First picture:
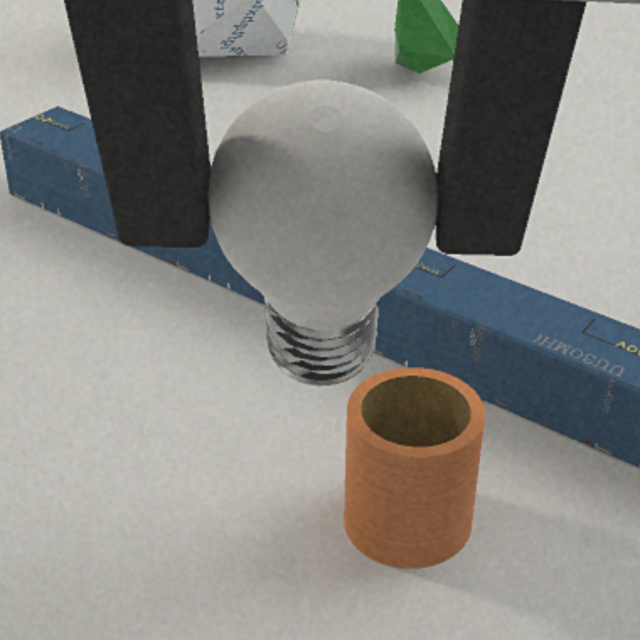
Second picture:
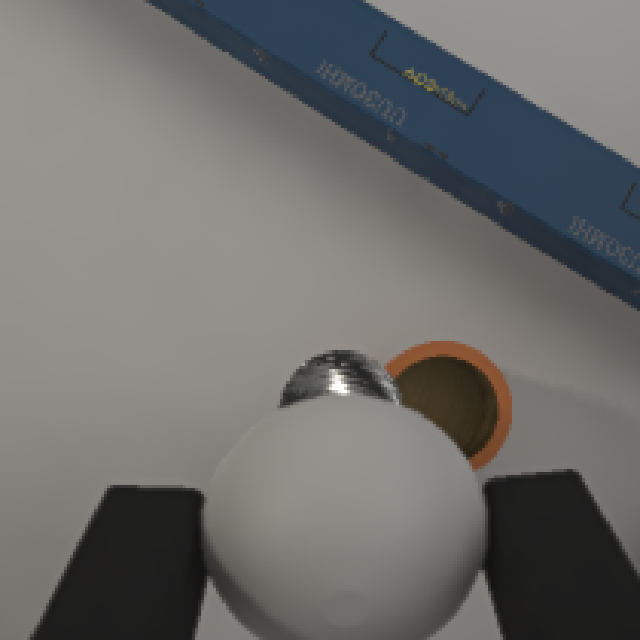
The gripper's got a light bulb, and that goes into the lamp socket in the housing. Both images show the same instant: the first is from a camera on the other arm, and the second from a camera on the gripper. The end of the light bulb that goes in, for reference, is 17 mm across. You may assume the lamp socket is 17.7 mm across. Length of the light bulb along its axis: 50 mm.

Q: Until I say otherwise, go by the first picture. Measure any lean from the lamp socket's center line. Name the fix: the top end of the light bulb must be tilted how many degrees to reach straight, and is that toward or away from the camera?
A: 22 degrees away from the camera
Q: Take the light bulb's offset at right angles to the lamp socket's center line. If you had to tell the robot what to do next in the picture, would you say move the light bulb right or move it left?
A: I'd say move it right.
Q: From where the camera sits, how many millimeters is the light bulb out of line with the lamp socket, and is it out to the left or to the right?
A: 15.4 mm, to the left
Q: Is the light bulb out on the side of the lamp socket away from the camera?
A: Yes
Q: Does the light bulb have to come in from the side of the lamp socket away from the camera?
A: Yes
